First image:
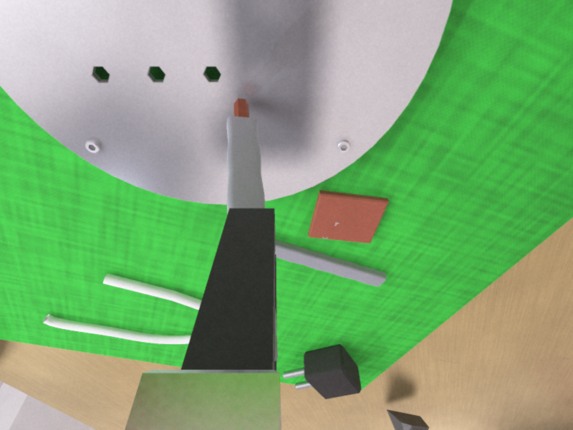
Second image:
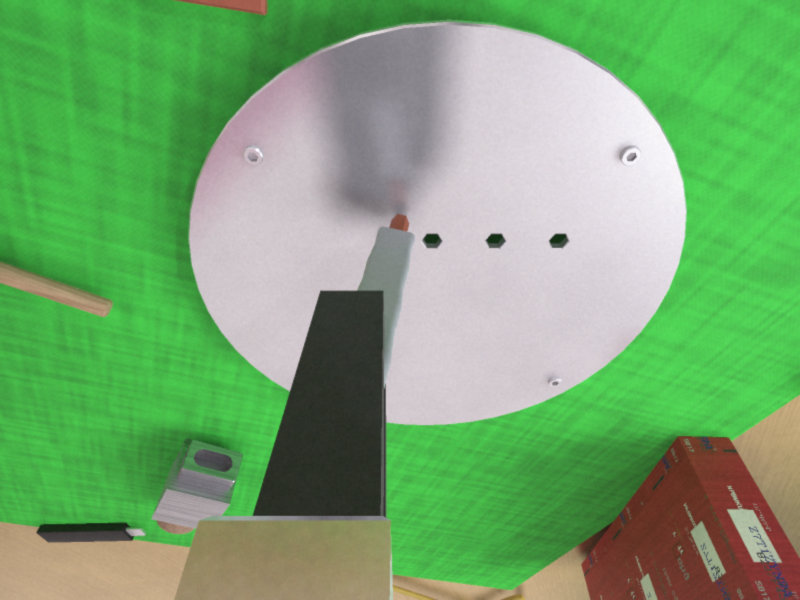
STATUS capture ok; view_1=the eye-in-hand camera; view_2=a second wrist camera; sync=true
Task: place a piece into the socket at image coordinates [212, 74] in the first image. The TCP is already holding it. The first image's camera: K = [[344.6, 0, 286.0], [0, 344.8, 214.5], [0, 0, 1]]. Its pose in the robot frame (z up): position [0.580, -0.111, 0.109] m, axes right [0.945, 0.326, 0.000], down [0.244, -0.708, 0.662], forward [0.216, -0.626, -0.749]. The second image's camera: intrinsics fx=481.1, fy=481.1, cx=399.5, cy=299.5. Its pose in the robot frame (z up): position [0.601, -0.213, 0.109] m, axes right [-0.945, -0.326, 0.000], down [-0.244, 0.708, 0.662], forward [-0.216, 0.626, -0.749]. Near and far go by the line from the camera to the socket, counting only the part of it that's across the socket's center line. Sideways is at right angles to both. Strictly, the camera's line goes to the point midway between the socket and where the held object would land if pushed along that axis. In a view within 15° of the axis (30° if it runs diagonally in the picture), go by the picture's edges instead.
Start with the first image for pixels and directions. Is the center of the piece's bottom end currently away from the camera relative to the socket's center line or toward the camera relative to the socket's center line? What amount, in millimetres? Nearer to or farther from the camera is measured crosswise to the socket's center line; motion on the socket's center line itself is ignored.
4 mm away
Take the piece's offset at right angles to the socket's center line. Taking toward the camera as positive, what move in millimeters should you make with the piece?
4 mm
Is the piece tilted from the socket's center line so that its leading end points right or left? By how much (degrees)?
10° left
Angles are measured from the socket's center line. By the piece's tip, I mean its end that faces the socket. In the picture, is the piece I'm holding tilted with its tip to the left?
Yes
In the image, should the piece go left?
Yes
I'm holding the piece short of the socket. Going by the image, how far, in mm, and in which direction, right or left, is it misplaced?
10 mm, right
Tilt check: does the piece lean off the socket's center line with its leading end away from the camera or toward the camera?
Toward
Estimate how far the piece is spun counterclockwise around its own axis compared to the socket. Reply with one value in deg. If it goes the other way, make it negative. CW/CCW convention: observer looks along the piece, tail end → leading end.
-10
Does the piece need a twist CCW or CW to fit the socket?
It needs a 10° twist CCW.
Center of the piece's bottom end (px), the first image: (241, 103)
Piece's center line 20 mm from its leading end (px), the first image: (243, 148)
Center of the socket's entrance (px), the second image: (431, 241)
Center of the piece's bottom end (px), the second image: (400, 221)
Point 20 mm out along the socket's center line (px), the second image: (436, 294)
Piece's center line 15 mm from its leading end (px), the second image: (392, 250)
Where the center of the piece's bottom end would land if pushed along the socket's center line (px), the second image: (400, 215)
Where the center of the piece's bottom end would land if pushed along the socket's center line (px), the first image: (242, 100)
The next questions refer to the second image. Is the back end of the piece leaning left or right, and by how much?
Left, 6°
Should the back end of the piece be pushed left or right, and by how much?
Right, 6°
